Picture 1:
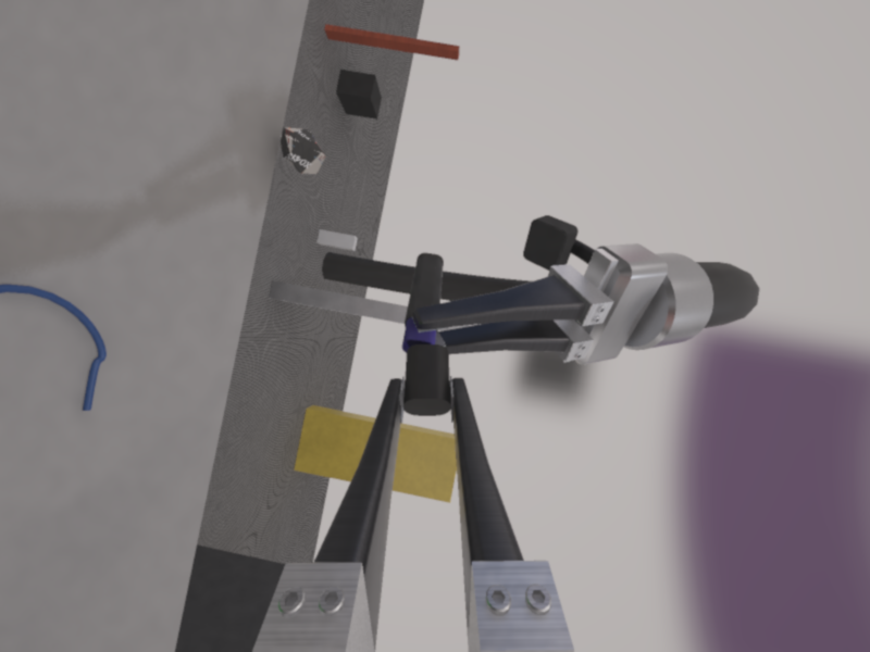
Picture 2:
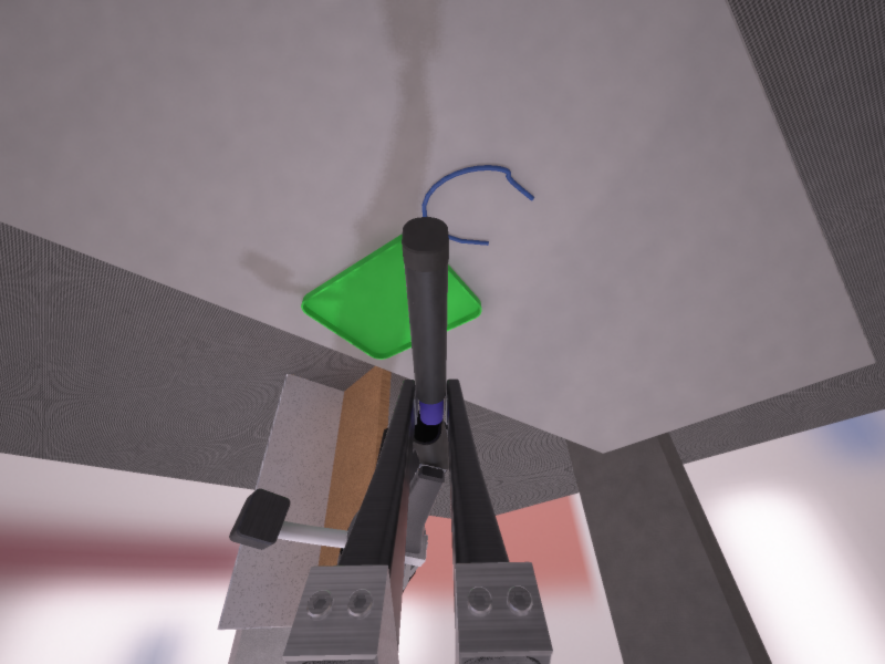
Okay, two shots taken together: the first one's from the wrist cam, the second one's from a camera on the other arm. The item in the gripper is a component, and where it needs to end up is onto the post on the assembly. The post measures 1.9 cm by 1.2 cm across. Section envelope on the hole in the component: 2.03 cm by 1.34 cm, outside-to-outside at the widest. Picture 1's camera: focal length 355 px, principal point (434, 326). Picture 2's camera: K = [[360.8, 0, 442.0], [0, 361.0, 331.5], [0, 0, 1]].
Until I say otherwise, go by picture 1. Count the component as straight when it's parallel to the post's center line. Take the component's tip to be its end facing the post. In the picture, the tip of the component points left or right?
left
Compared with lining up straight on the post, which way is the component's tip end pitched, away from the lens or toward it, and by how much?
Toward the lens, 8°
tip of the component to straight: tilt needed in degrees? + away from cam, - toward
+8°
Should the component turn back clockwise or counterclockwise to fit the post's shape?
clockwise
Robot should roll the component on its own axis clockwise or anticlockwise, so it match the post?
clockwise
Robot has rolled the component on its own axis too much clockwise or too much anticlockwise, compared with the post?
anticlockwise
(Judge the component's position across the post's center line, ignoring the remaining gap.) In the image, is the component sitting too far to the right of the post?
Yes
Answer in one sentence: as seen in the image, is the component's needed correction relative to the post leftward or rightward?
Its needed correction is leftward.
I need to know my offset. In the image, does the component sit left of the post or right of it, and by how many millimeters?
Right of it, 5.7 mm
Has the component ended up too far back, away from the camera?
No
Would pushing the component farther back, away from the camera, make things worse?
No
